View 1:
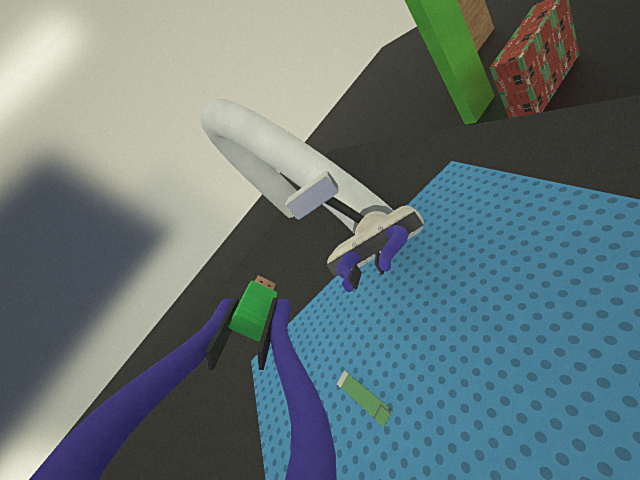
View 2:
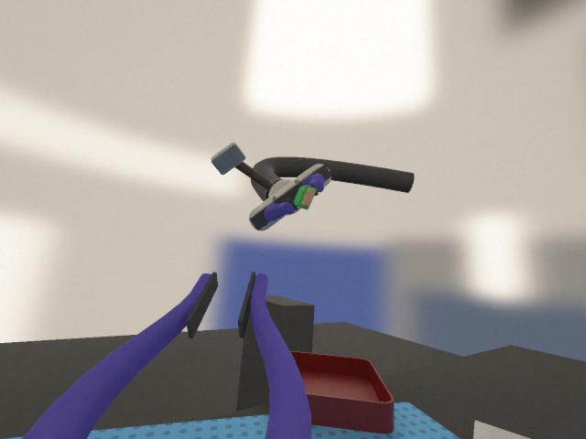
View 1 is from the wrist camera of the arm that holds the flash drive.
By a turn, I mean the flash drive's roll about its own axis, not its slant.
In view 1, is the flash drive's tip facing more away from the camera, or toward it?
away
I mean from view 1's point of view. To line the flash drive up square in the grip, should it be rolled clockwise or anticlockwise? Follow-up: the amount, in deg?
anticlockwise, 30 degrees
